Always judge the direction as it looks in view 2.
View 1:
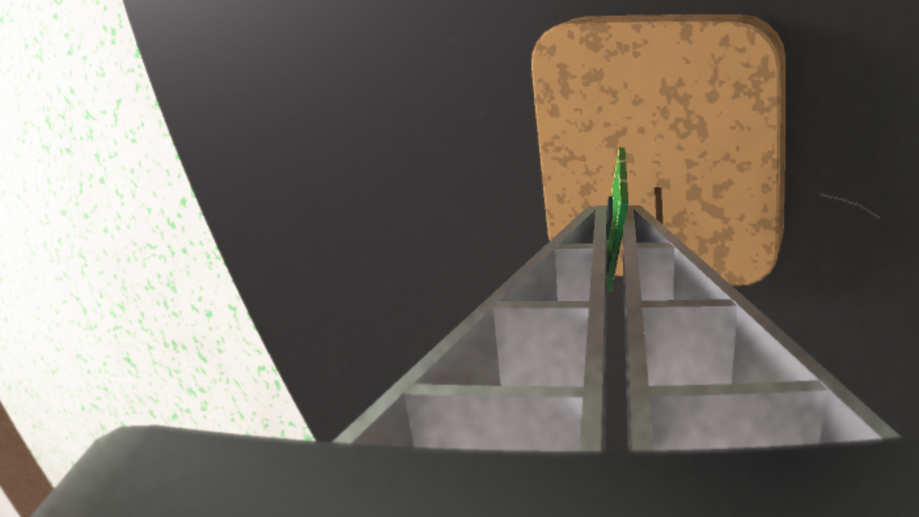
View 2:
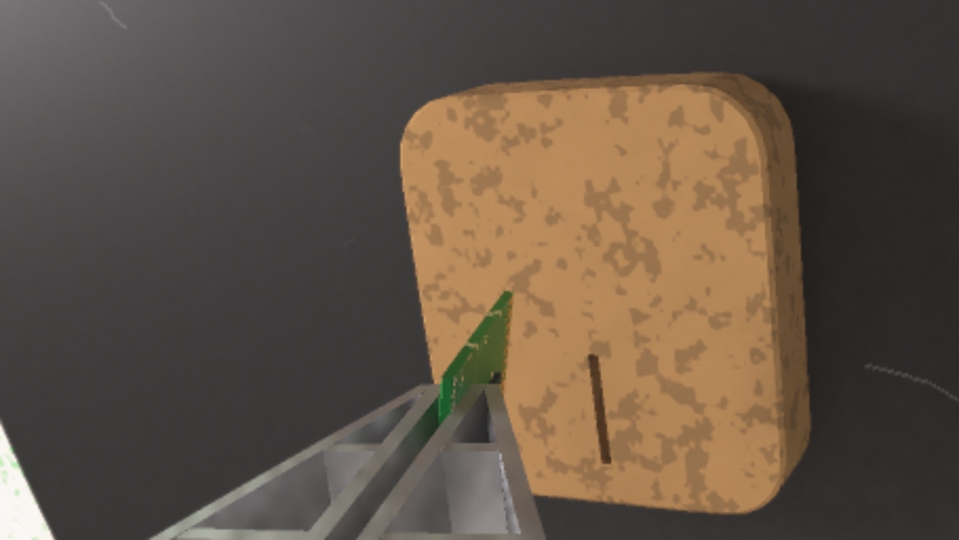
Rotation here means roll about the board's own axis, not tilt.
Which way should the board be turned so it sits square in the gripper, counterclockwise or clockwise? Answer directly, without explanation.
counterclockwise
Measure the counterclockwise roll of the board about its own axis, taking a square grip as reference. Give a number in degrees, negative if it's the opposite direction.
-10
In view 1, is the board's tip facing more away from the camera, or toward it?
away
